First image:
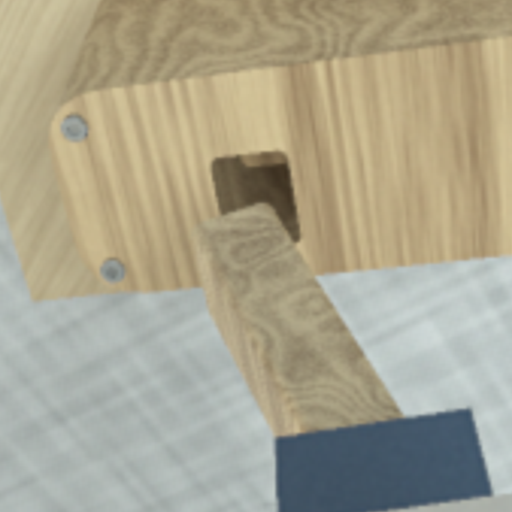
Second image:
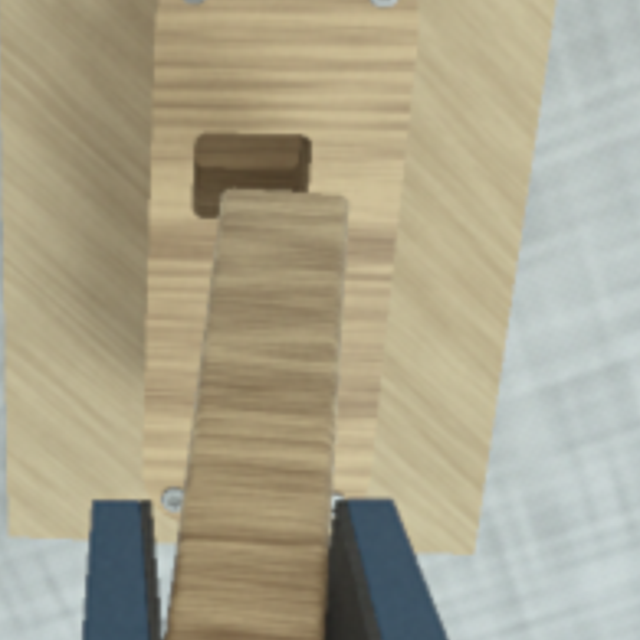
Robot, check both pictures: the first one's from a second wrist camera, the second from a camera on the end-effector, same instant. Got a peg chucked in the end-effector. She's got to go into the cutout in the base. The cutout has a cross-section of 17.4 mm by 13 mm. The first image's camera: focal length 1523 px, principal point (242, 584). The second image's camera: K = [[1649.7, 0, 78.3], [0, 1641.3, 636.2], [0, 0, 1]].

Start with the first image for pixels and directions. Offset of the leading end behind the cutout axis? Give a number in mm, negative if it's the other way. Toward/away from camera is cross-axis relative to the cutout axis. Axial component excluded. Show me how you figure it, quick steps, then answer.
The first image: leading end at (238, 260), cutout at (256, 202)
The second image: leading end at (282, 227), cutout at (251, 177)
Let g be the gap along the axis, d the offset away from the first image's camera, and s the offset to the right in the first image
s ≈ -1.1 mm
In the first image it looks 8.9 mm out along the axis: 0.5 g + 0.87 d = 8.9
In the second image it looks 3.8 mm across the axis (right is positive): -0.9 d - 0.44 s = 3.8
Solving: g = 24.2 mm, d = -3.7 mm
=> -3.7
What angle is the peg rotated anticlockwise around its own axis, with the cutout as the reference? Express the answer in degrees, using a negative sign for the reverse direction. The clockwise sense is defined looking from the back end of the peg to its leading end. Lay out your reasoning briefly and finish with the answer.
Across its leading end, its midline runs from (199, 273) to (278, 247)
Matched to the cutout, that would run from (199, 273) to (278, 247)
So it's rolled about 0°
=> 0
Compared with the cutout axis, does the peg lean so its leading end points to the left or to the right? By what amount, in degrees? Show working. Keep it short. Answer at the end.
Leading end at (238, 260)
30 mm back along its center line: (302, 370)
If it were straight, that would be at (218, 376)
The difference has a component of 82.5 px to the right
At about 7.26 px/mm, that's 82.5 / 7.26 = 11.4 mm
Its back end leans asin(11.4 / 30) = 22° that way, so its leading end points to the left
=> left, 22 deg
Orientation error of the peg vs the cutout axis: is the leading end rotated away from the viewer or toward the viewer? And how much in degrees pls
away, 4 deg
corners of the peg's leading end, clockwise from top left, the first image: (188, 225), (269, 199), (286, 293), (209, 319)
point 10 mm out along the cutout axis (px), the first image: (250, 233)
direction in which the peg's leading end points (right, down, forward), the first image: [-0.30, -0.66, 0.69]
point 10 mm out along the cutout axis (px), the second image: (252, 195)
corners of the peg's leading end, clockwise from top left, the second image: (221, 186), (350, 193), (341, 267), (218, 259)
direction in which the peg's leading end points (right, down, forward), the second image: [0.13, -0.80, 0.59]
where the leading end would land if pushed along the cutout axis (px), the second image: (277, 178)
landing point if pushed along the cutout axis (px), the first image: (253, 180)
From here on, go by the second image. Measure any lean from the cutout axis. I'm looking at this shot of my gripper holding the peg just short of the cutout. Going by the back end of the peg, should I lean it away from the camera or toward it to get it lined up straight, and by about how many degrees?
Toward the camera, 21°
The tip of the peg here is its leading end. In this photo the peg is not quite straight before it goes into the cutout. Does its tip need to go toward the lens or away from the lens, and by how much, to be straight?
Away from the lens, 21°
